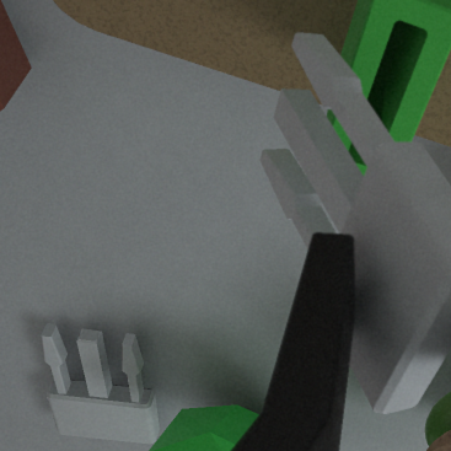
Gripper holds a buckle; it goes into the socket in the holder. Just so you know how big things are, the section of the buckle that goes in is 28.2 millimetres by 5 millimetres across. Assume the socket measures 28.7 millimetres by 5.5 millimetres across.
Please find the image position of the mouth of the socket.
x=384, y=99

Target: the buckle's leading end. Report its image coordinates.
x=290, y=101

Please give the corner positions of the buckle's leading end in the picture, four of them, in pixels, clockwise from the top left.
x=295, y=32, x=325, y=34, x=286, y=161, x=259, y=161

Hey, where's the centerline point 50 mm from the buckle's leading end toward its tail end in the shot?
x=429, y=334

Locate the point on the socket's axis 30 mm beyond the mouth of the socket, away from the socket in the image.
x=371, y=218

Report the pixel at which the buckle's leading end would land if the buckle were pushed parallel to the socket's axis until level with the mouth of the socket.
x=292, y=93

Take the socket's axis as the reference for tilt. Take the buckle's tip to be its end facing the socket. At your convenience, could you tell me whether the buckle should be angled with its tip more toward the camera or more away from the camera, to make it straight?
Away

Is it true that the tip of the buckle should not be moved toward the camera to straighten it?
Yes

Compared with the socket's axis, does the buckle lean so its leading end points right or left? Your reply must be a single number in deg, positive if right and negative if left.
-29.6

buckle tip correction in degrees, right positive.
29.6

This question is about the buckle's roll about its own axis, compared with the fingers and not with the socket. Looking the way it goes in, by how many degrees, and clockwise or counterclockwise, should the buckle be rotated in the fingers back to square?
It should be rotated 20.3° counterclockwise back to square.

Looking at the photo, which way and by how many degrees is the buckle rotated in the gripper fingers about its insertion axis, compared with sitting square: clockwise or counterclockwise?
clockwise, 20.3°

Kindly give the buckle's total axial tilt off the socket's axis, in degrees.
29.7 degrees
